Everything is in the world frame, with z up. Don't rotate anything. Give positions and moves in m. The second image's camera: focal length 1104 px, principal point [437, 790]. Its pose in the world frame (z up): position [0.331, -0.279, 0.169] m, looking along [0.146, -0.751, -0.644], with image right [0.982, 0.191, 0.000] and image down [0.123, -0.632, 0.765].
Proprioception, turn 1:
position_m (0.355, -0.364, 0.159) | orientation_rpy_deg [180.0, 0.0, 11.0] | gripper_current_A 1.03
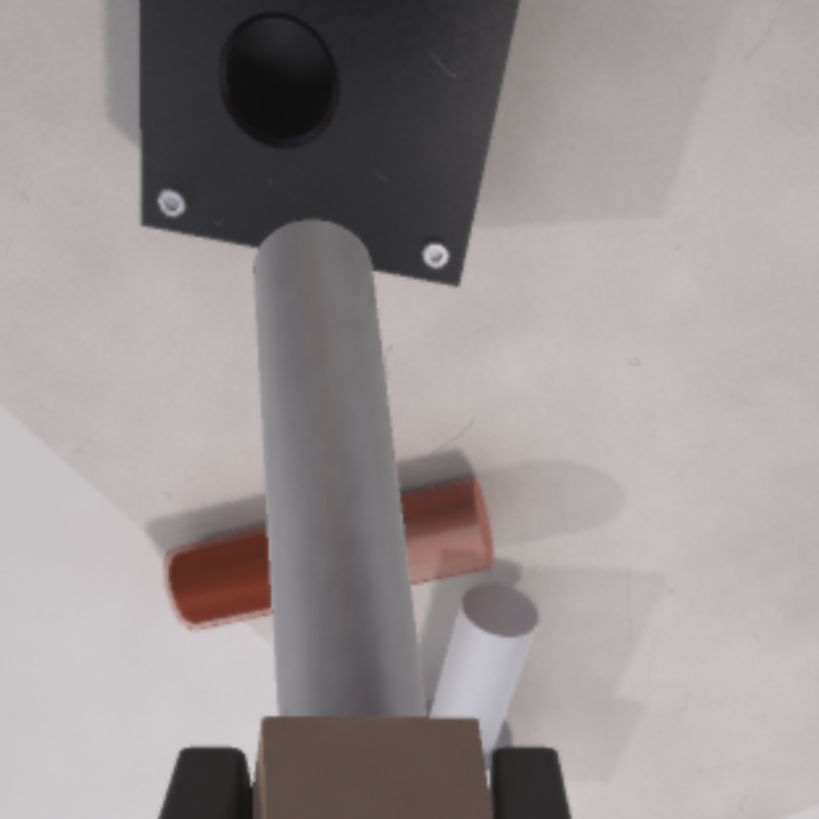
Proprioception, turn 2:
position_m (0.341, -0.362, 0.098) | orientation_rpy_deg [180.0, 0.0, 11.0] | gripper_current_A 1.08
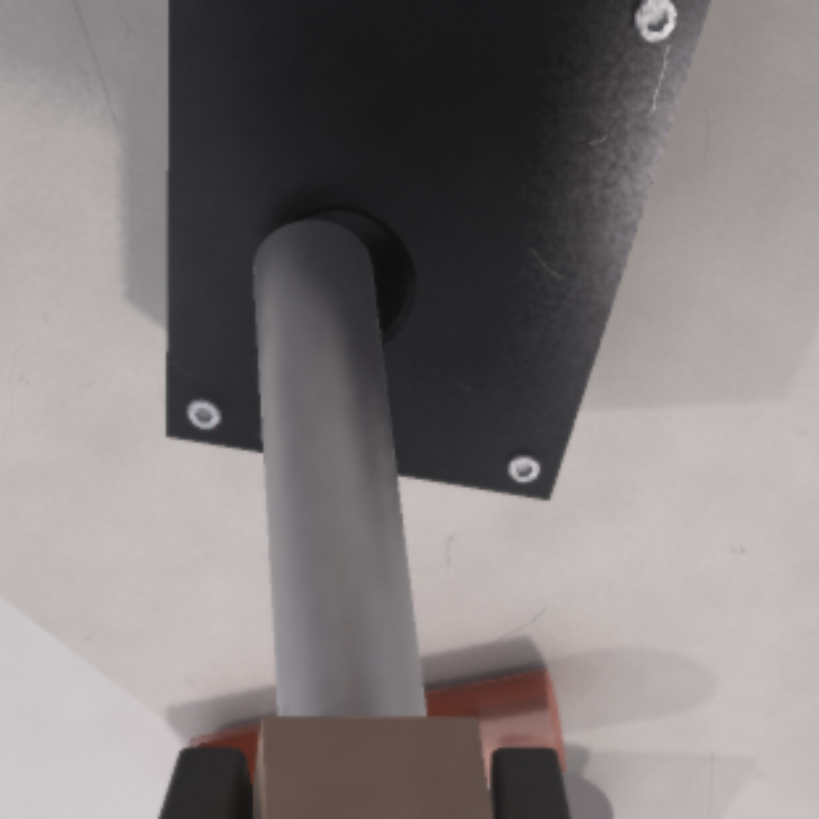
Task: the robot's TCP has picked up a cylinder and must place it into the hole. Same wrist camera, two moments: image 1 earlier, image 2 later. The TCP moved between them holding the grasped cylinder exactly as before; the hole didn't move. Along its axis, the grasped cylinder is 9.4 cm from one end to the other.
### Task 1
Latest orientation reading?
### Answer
[180.0, 0.0, 11.0]

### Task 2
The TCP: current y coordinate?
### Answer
-0.362

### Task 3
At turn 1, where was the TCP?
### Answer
(0.355, -0.364, 0.159)
